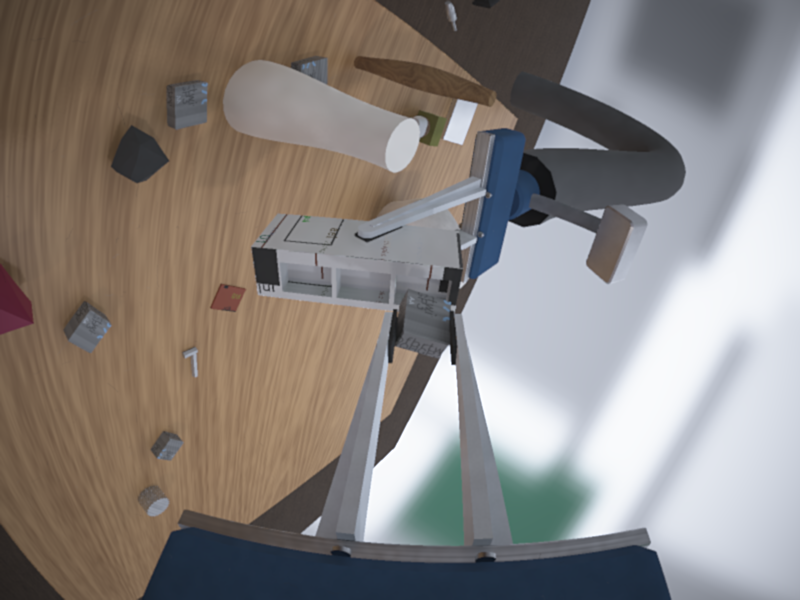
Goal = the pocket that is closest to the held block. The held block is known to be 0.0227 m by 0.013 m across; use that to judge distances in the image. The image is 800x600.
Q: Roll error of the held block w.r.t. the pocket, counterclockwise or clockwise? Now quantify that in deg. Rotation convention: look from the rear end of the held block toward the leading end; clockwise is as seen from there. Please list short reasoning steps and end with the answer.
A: Across its leading end, its midline runs from [405, 296] to [444, 308]
Matched to the pocket, that would run from [403, 300] to [445, 304]
So it's rolled about 16° clockwise
=> clockwise, 16°
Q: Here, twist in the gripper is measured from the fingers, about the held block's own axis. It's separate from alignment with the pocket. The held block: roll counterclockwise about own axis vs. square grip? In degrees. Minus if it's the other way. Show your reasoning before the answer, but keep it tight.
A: Across its leading end, its midline runs from [405, 296] to [444, 308]
Square in the fingers, that would run from [403, 301] to [446, 303]
So it's rolled about 21° clockwise
=> -21
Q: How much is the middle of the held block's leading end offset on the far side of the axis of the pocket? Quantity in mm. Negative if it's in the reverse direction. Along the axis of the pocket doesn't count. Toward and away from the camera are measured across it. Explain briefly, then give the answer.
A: Leading end at [424, 302], pocket at [421, 292]
Gap along the axis ≈ 11.7 mm
Pushed straight in, it lands at [425, 289]
Its miss has a component of 3.8 px to the near side
Scale that way ≈ 1.55 px/mm
Offset = 3.8 / 1.55 = 2.5 mm
=> -2.5
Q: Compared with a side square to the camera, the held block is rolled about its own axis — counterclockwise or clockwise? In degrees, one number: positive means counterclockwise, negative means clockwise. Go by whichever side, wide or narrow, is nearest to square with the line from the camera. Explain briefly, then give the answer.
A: Across its leading end, its midline runs from [405, 296] to [444, 308]
Square to the camera, that would run from [403, 301] to [446, 304]
So it's rolled about 19° clockwise
=> -19
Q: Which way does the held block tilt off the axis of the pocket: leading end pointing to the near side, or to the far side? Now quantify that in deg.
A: near side, 11°
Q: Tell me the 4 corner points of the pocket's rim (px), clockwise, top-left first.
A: [396, 274], [451, 280], [446, 310], [393, 304]
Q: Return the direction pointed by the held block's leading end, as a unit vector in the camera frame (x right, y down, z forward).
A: [0.09, -0.72, 0.69]
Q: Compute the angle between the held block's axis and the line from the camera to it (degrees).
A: 47°
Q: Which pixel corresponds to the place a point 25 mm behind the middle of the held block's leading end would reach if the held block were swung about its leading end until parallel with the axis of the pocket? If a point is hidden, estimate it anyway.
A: [423, 335]
